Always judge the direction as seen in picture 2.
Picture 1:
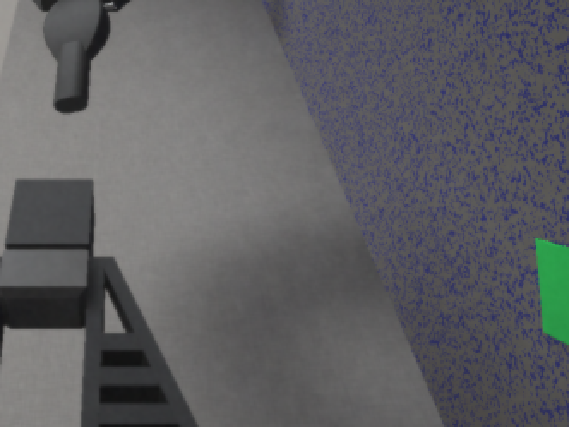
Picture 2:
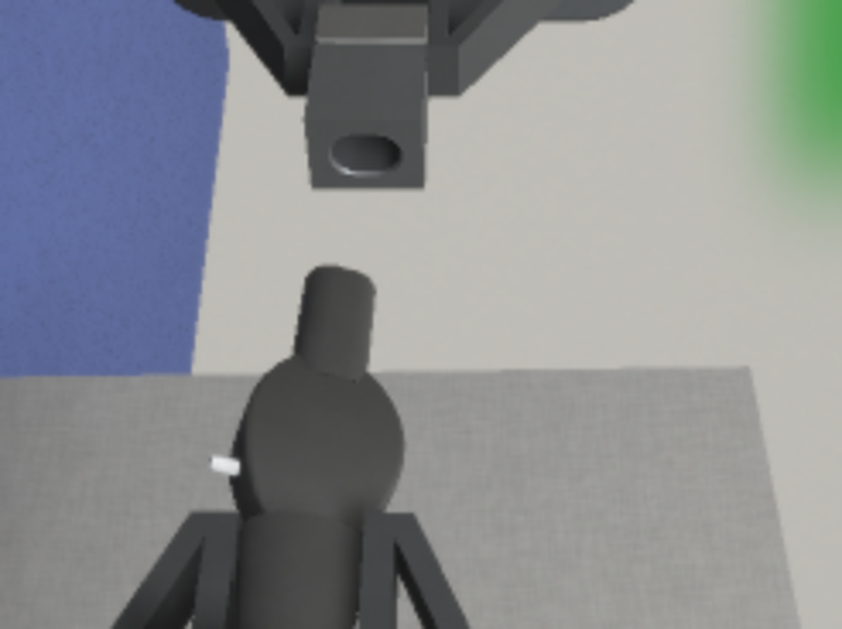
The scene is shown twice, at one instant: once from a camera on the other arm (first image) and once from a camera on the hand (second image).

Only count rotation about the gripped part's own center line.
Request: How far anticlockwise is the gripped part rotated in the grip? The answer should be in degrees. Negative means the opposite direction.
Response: -19
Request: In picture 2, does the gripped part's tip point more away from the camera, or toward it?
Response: away
